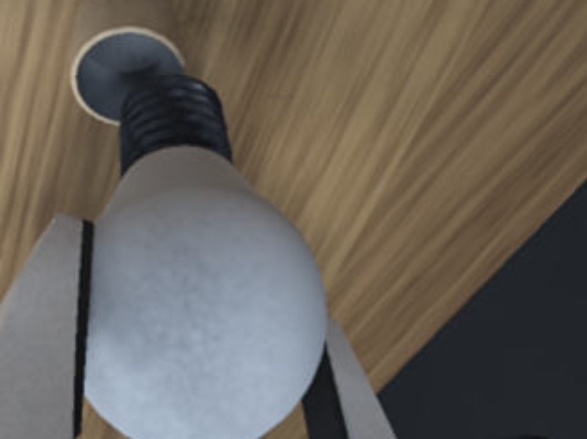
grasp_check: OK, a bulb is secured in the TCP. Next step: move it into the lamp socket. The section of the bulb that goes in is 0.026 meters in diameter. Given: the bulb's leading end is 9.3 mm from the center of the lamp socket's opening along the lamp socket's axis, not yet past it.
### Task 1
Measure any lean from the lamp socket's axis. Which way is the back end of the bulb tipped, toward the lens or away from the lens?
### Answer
Away from the lens
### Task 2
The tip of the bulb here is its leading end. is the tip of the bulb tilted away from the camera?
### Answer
no
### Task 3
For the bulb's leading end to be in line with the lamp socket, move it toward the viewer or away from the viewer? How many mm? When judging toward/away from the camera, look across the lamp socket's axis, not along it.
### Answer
5.1 mm toward
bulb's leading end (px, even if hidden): (170, 112)
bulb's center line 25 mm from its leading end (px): (179, 186)
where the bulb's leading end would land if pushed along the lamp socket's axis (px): (167, 92)
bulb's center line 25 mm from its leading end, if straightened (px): (179, 177)
